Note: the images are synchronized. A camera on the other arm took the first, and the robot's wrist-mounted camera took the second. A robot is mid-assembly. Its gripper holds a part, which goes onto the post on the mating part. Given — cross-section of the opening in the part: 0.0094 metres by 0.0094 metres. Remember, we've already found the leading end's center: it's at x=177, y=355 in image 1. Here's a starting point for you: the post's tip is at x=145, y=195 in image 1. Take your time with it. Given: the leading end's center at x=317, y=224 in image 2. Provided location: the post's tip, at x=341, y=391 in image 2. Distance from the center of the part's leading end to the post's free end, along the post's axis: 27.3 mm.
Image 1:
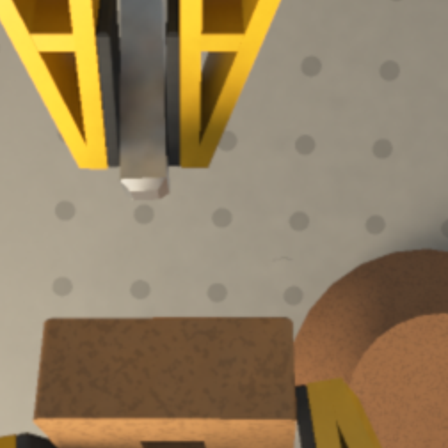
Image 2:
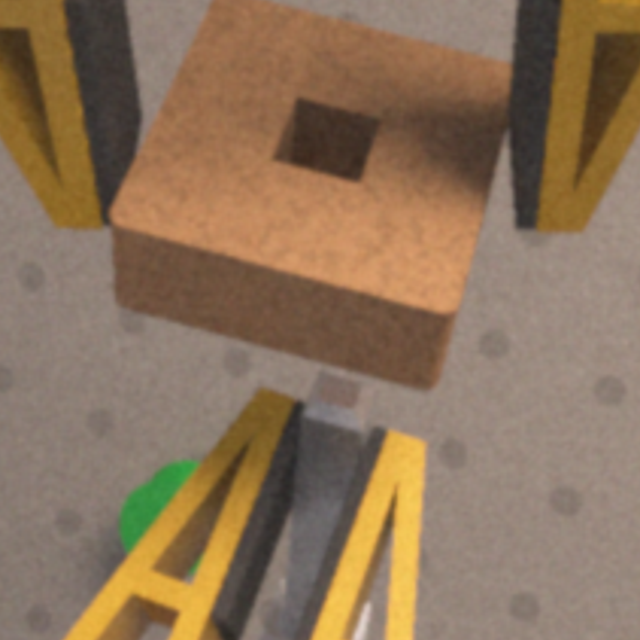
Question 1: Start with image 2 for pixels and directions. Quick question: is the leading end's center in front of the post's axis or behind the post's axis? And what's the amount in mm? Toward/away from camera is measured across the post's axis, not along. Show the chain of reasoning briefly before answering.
Image 2: leading end at x=317, y=224, post at x=341, y=391
Image 1: leading end at x=177, y=355, post at x=145, y=195
Let g be the gap along the axis, d the offset away from image 2's camera, and s the offset to the right in image 2
s ≈ -4.8 mm
In image 2 it looks 17.9 mm out along the axis: 0.65 g + 0.76 d + 0.02 s = 17.9
In image 1 it looks 25.2 mm out along the axis: 0.94 g + 0.33 d + 0.1 s = 25.2
Solving: g = 27.2 mm, d = 0.4 mm
So: behind, 0.4 mm
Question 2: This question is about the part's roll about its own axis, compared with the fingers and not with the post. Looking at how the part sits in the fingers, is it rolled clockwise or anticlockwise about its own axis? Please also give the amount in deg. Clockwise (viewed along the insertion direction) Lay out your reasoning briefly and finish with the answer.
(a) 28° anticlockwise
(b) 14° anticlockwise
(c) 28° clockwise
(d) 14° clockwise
Across its leading end, its midline runs from x=166, y=183 to x=470, y=265
Square in the fingers, that would run from x=157, y=212 to x=474, y=235
So it's rolled about 14° clockwise
So: d
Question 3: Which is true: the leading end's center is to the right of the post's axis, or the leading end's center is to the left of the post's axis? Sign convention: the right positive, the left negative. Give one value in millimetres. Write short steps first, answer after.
Leading end at x=317, y=224, post at x=341, y=391
Gap along the axis ≈ 27.3 mm
Pushed straight on, it lands at x=302, y=385
Its miss has a component of 39.2 px to the left
Scale that way ≈ 8.12 px/mm
Offset = 39.2 / 8.12 = 4.8 mm
So: -4.8
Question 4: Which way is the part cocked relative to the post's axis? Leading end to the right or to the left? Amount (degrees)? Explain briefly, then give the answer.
Leading end at x=317, y=224
10 mm back along its center line: x=324, y=165
If it were straight, that would be at x=323, y=156
The difference has a component of 1.9 px to the right
At about 9.43 px/mm, that's 1.9 / 9.43 = 0.2 mm
Its rear end leans asin(0.2 / 10) = 1° that way, so its leading end points to the left
So: left, 1°
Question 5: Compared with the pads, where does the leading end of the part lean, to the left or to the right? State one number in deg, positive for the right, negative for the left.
-6
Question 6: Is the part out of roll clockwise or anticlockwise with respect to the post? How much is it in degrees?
anticlockwise, 2°
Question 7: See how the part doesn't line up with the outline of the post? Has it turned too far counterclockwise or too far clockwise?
counterclockwise
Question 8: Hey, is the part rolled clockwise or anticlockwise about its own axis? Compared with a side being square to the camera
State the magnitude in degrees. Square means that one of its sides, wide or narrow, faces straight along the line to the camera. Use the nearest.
clockwise, 10°
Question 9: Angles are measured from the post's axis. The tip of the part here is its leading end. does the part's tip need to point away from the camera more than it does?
no
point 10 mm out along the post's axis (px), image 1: x=146, y=252
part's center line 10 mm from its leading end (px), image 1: x=175, y=419
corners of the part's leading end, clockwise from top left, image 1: x=41, y=317, x=293, y=315, x=288, y=386, x=87, y=386
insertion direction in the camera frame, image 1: [-0.03, -0.93, 0.38]
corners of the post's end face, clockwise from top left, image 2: x=328, y=374, x=363, y=383, x=353, y=410, x=318, y=400
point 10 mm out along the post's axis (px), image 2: x=347, y=337
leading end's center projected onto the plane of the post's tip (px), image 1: x=173, y=192
